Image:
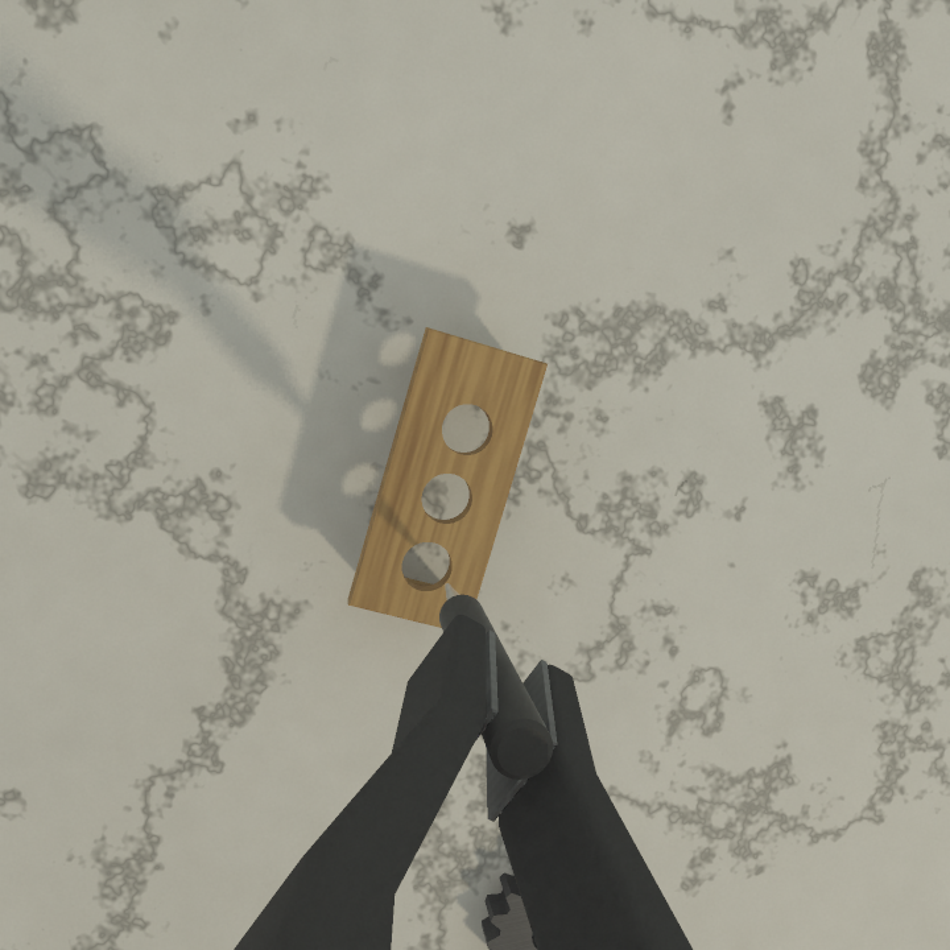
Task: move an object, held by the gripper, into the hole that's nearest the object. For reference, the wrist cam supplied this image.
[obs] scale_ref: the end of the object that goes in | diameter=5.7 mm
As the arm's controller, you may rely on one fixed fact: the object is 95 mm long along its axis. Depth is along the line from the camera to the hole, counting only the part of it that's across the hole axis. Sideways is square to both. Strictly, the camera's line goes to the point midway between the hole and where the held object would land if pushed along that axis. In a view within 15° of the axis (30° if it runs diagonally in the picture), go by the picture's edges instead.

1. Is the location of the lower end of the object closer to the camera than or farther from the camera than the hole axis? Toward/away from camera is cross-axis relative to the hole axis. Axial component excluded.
Farther
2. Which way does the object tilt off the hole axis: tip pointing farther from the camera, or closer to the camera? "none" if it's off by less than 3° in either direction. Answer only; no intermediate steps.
none
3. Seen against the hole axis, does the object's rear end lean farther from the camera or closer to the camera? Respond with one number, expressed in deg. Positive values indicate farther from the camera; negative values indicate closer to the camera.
0
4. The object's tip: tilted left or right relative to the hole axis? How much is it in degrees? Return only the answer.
Right, 1°
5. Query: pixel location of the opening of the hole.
[427, 566]
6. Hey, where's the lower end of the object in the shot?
[447, 585]
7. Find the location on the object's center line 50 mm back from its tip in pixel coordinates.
[478, 654]
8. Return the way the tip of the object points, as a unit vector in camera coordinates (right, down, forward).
[-0.14, -0.16, 0.98]
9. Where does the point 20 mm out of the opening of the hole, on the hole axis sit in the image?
[436, 587]
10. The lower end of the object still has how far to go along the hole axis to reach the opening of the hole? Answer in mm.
9 mm
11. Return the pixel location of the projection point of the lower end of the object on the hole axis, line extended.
[431, 575]
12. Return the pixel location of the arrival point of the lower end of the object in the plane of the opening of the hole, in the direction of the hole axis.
[443, 576]
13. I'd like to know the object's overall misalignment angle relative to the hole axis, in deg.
1°
